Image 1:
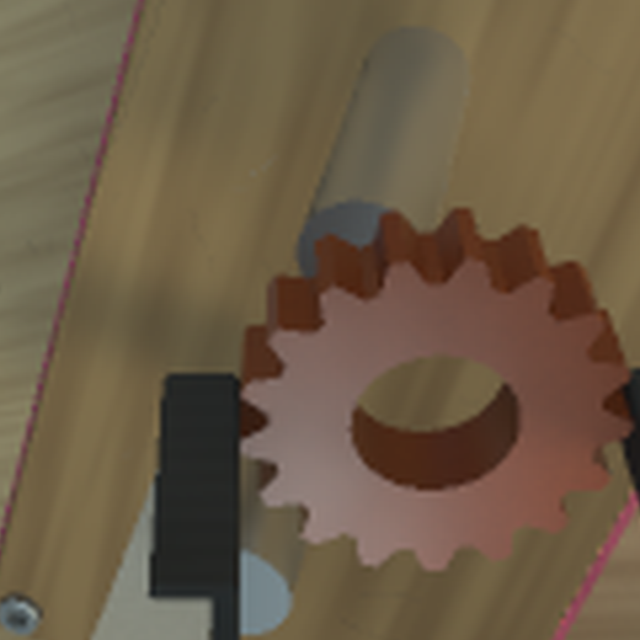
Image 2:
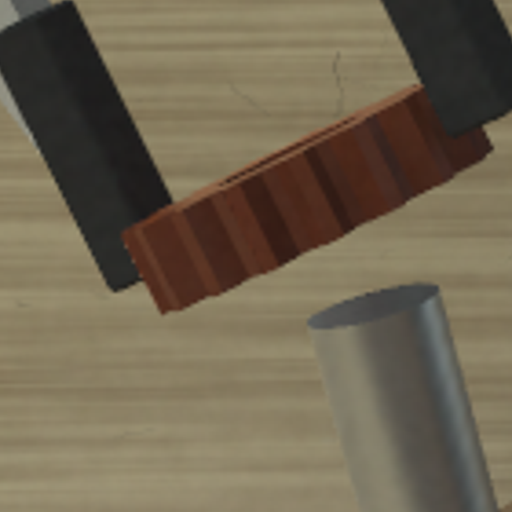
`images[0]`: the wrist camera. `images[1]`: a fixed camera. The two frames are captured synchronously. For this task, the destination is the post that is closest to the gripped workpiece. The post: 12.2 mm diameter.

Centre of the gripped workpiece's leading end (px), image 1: (425, 367)
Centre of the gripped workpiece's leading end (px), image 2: (327, 232)

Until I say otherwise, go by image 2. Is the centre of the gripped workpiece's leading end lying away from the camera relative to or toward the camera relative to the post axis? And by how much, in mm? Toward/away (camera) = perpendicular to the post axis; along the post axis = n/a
Away, 9.7 mm

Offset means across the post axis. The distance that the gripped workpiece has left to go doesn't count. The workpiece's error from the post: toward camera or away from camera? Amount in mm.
Away from camera, 9.7 mm.

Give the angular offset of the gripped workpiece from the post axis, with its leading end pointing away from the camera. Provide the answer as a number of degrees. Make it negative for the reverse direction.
-7

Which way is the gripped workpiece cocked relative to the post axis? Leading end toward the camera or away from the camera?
Toward
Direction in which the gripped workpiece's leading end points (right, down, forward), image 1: [-0.02, -0.49, 0.87]
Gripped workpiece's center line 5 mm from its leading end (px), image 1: (431, 402)
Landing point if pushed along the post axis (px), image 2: (343, 291)
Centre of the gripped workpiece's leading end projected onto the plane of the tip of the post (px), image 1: (433, 331)
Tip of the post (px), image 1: (361, 258)
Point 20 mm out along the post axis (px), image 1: (322, 389)
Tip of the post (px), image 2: (373, 306)
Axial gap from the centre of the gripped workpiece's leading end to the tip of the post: 5.7 mm
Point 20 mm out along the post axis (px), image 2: (313, 88)

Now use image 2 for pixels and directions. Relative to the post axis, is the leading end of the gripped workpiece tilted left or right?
Right

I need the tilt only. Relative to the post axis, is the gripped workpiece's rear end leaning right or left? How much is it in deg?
Left, 11 degrees
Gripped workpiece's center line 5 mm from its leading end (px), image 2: (302, 182)
